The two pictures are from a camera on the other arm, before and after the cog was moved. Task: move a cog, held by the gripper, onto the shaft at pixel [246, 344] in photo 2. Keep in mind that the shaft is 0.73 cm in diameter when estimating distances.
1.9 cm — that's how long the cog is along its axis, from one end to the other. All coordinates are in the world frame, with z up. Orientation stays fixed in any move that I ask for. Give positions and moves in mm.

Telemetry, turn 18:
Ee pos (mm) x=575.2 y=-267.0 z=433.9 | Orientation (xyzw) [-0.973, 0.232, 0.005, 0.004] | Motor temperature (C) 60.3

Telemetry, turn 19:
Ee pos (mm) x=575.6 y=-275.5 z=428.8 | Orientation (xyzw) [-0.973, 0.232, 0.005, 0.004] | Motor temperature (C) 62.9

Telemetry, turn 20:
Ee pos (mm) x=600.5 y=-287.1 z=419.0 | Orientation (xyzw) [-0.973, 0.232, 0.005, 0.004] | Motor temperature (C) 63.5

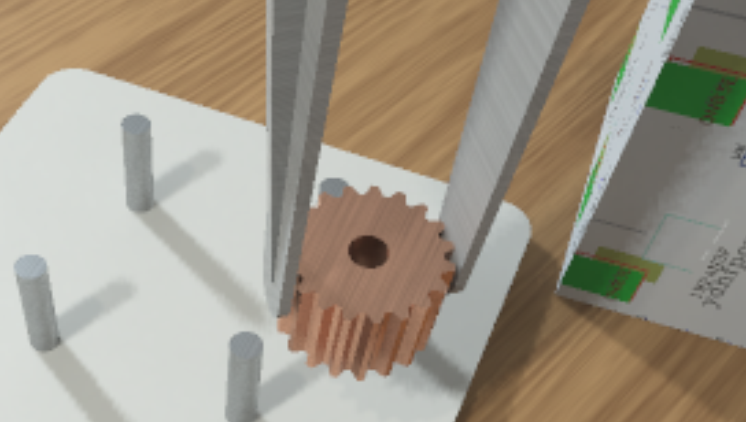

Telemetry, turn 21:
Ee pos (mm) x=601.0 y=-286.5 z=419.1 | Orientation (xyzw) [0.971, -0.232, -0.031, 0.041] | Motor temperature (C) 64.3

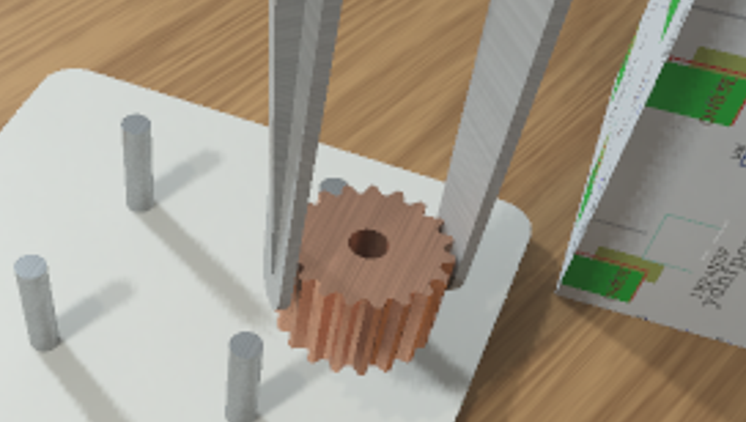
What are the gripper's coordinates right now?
x=601.0 y=-286.5 z=419.1

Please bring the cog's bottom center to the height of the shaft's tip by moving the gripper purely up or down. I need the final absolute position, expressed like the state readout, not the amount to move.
x=601.0 y=-286.5 z=412.2

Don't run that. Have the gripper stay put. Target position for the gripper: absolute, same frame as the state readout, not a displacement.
x=601.0 y=-286.5 z=419.1

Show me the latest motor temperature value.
64.3 C
